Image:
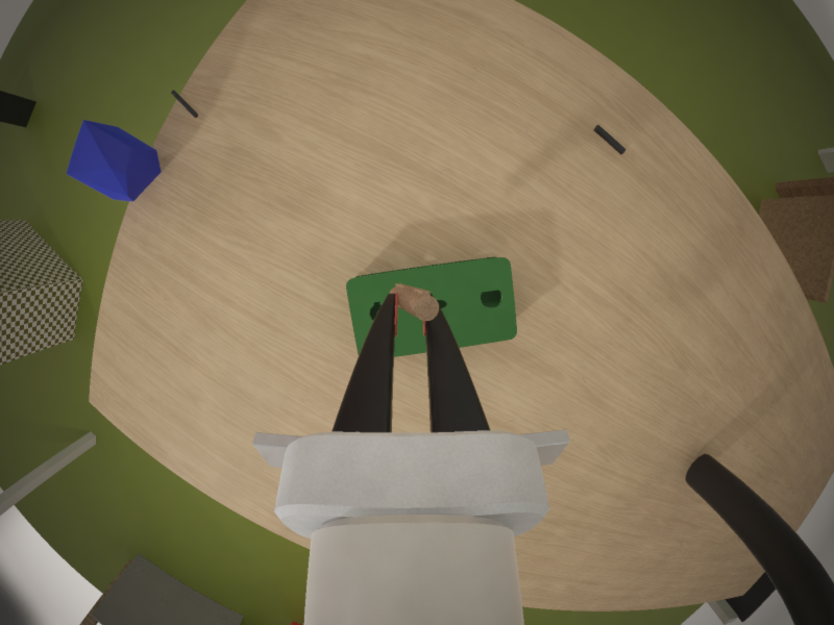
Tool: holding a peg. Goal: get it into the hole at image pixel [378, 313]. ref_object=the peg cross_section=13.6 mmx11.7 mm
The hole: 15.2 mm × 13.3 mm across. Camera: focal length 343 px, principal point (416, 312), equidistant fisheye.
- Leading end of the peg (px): (397, 295)
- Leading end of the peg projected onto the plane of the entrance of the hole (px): (399, 291)

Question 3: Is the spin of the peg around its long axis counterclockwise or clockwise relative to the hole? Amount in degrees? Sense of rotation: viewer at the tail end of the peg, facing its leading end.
Clockwise, 8°

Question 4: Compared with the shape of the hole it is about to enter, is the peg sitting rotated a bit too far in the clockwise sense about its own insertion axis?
Yes

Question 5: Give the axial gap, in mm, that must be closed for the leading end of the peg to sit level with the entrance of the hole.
Hard to tell when looking along the axis: about 15 to 41 mm. A side view would settle it.
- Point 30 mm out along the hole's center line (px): (374, 321)
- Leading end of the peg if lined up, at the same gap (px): (374, 320)
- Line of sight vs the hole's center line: 11°

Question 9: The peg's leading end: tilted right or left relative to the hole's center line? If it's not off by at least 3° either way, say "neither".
Left

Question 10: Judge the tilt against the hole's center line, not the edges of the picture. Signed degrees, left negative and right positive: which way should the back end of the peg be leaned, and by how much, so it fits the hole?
-13°
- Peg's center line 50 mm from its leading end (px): (417, 304)

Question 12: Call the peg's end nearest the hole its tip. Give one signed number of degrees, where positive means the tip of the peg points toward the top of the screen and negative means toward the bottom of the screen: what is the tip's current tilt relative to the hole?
-2

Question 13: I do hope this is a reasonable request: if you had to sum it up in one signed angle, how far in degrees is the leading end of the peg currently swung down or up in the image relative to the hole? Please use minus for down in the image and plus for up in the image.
-2°

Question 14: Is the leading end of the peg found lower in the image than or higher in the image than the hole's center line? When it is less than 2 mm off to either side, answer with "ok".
Higher

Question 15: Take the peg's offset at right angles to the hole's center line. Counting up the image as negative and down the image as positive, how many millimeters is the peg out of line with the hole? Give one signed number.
-16 mm
